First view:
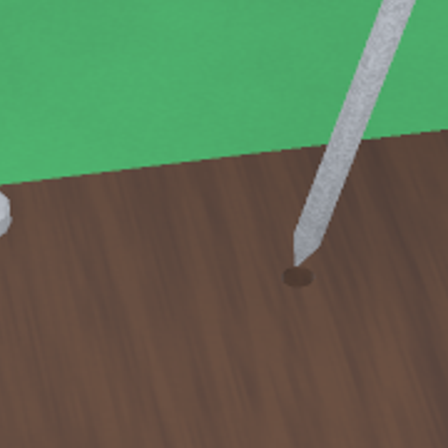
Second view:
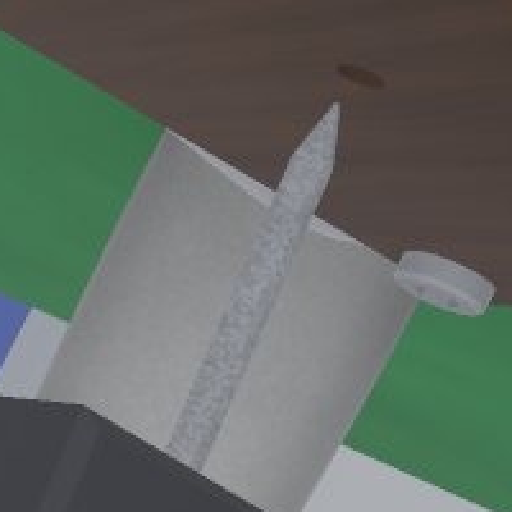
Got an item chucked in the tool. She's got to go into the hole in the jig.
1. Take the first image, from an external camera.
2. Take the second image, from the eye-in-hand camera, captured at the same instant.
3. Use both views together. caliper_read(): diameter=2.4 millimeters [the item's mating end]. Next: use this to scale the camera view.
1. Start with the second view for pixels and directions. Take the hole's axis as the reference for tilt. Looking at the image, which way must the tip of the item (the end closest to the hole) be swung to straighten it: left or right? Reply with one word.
right

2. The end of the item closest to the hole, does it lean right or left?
It leans left.

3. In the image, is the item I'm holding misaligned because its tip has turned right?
No

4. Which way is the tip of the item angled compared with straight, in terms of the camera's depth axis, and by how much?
Toward the camera, 19°

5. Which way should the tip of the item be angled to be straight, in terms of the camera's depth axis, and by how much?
Away from the camera, 19°

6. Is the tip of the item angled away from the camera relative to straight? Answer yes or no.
no
